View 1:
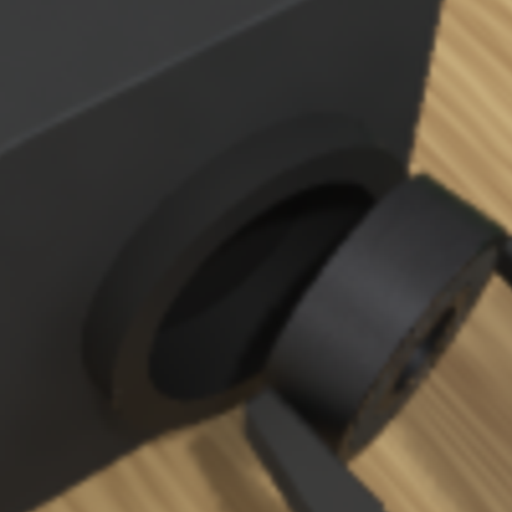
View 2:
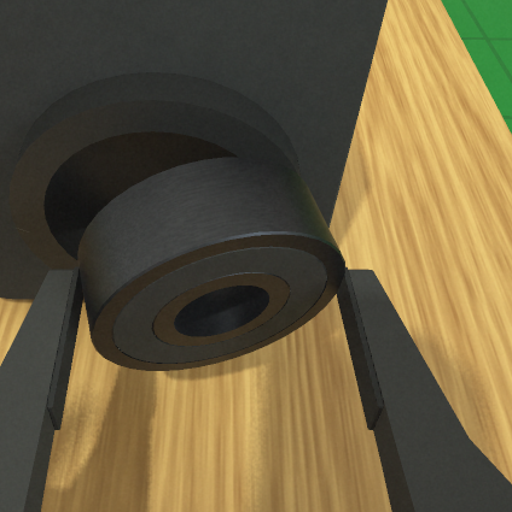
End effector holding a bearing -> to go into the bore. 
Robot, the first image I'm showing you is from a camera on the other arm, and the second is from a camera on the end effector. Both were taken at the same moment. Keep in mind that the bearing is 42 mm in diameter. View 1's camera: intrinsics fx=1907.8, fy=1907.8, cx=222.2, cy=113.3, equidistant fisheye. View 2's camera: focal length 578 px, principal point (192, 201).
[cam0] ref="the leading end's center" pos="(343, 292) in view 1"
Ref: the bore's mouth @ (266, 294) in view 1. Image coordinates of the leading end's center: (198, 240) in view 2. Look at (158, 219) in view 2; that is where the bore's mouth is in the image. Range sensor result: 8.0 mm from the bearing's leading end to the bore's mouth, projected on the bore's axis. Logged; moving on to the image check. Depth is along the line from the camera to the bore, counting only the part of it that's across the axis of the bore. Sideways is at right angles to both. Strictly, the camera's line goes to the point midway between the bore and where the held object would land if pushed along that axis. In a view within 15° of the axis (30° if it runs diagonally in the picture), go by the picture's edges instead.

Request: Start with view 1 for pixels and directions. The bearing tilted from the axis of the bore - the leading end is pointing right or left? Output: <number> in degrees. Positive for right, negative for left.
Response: -10

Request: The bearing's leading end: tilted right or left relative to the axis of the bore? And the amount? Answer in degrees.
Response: left, 10°

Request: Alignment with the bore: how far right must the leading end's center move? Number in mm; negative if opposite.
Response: -8

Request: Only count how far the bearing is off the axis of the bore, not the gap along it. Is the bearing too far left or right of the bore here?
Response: right

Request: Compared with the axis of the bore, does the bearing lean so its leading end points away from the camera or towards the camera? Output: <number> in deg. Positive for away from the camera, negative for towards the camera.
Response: -13

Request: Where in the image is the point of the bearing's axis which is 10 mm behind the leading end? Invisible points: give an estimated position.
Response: (399, 332)

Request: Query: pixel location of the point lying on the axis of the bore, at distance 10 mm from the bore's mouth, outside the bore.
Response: (309, 340)

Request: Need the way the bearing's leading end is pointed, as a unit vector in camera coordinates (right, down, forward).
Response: [-0.78, -0.55, 0.29]

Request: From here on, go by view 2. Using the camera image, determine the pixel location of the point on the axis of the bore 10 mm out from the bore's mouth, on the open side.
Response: (155, 261)

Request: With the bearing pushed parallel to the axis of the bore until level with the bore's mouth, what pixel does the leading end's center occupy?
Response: (198, 207)

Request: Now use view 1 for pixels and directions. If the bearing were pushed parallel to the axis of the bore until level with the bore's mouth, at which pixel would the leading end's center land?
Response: (308, 256)

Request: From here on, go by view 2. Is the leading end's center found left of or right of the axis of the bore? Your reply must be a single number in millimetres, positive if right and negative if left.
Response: 7

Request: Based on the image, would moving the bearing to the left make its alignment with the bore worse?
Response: No

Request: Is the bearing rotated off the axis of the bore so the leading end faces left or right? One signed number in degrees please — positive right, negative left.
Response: -15

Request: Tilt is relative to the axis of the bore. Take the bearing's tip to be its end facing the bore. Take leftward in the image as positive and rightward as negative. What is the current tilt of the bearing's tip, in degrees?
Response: 15°
